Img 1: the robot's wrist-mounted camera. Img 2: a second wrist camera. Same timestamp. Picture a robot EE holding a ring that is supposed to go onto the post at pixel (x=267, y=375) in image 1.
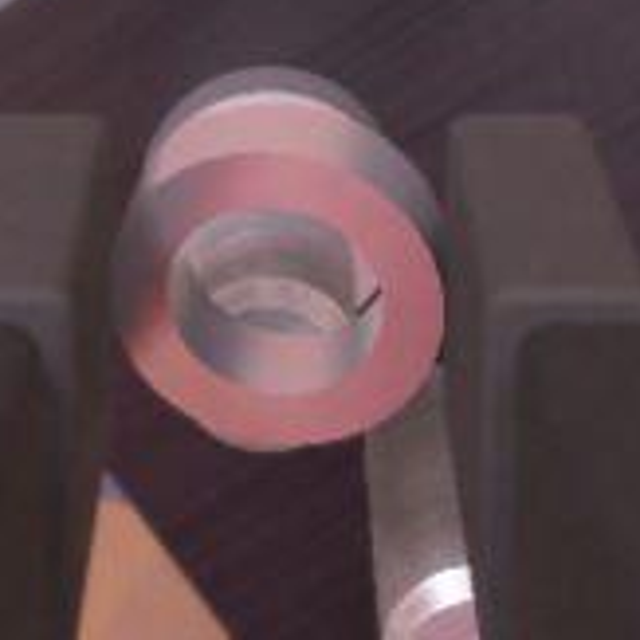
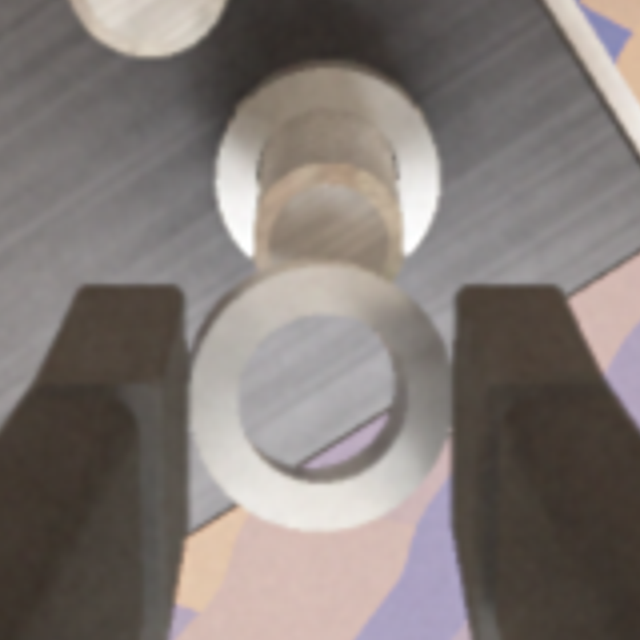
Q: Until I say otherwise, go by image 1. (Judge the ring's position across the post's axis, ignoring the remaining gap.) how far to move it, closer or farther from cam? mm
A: farther, 10.3 mm
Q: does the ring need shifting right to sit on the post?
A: no
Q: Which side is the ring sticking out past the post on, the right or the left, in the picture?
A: right
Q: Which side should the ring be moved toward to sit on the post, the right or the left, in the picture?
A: left
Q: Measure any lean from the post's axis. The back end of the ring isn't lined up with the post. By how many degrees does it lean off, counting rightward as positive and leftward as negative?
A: -8°
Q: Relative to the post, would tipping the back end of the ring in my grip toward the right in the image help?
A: Yes
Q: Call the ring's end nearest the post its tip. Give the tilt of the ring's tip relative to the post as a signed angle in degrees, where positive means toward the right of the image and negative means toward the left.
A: +8°
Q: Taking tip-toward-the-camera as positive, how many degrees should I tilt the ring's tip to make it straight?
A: -9 degrees
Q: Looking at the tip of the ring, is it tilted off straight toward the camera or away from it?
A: Toward
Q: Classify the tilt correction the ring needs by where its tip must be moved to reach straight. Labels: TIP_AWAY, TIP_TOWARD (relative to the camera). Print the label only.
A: TIP_AWAY
